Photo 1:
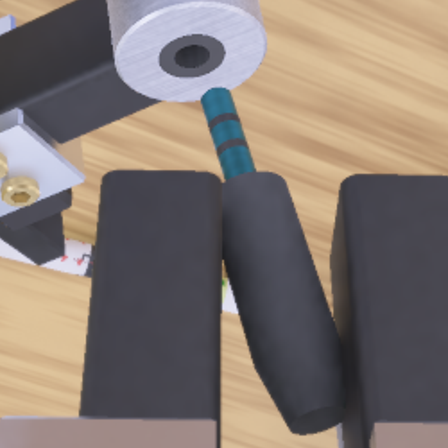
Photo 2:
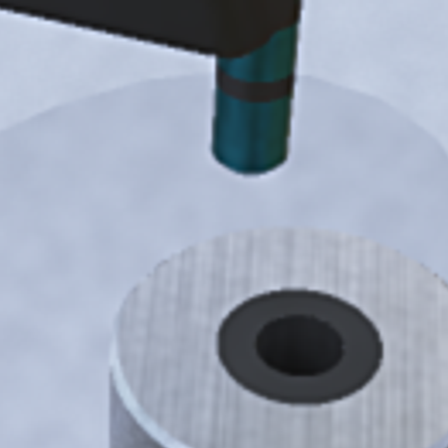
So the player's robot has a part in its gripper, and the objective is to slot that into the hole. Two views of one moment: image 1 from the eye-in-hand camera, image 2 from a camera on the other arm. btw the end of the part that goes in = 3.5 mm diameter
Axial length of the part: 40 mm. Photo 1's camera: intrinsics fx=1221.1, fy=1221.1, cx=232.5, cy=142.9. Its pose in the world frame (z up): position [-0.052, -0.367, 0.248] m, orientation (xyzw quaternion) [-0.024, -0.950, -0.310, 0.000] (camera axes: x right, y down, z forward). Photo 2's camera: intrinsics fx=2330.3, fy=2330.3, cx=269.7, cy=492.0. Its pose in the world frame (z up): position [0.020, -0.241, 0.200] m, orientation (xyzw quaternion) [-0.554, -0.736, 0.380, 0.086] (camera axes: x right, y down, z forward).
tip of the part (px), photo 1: [214, 94]
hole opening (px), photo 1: [192, 56]
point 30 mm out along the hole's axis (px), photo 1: [231, 280]
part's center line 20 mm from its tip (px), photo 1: [262, 244]
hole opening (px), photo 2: [299, 346]
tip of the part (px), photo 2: [248, 160]
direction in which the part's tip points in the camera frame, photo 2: [-0.07, 0.74, 0.66]
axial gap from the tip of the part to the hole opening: 8.7 mm
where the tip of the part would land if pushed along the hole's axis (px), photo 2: [240, 303]
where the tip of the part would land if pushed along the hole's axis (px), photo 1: [203, 34]

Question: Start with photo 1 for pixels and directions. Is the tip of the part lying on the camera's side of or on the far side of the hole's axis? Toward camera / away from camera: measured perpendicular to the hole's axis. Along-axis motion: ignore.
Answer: camera's side

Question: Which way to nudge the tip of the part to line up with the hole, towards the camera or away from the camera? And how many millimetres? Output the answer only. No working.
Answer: 3.6 mm away

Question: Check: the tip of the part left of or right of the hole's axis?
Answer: right

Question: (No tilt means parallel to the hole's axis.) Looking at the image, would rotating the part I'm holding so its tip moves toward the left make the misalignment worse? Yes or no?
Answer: Yes

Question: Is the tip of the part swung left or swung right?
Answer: It's swung left.

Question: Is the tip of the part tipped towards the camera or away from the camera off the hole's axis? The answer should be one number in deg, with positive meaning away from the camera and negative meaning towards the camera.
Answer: 1

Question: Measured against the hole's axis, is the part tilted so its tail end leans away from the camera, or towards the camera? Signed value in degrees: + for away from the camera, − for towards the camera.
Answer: -1

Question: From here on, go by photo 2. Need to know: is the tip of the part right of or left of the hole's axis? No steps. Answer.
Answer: left
